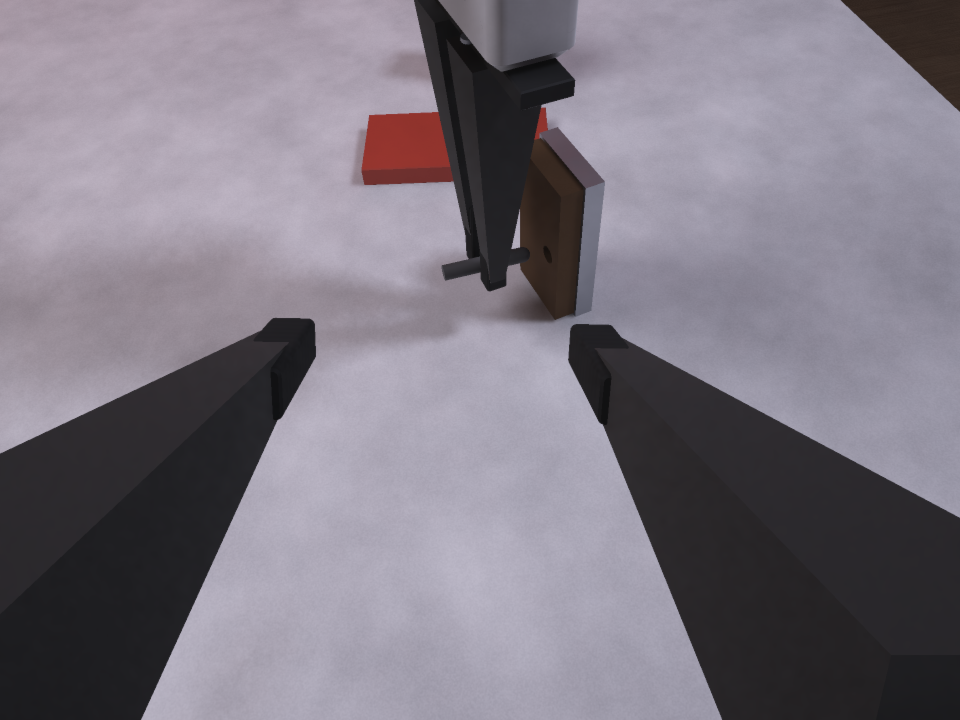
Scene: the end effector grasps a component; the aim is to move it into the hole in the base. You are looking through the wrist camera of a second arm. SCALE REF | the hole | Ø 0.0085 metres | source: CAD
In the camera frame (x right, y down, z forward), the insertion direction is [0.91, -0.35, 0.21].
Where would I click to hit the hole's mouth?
[547, 254]
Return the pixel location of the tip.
[529, 253]
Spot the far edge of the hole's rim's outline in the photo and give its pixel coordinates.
[544, 255]
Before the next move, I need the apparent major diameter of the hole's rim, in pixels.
19 px
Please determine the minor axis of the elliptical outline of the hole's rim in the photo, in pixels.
7 px
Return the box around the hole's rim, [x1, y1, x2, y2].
[543, 245, 552, 263]
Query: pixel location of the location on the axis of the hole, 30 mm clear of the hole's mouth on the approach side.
[485, 277]
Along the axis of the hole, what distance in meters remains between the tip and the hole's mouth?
0.007 m
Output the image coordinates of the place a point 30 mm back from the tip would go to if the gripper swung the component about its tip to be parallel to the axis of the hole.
[467, 275]
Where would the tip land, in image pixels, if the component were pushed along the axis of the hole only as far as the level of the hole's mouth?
[543, 248]
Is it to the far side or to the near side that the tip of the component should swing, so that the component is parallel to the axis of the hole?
far side
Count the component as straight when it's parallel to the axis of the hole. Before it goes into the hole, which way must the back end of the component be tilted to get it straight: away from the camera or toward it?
The back end must be tilted 5° toward the camera.
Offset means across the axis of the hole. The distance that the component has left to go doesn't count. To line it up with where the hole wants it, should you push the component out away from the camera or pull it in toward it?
Pull in
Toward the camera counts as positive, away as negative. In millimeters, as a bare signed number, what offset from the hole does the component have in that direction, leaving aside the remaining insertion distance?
-3
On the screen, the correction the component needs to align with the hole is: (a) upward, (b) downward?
(b) downward
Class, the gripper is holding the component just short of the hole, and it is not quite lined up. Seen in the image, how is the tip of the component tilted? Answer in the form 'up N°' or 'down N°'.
down 7°
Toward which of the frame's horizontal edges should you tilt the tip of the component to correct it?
Toward the top edge
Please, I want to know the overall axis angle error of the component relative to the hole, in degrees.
9°
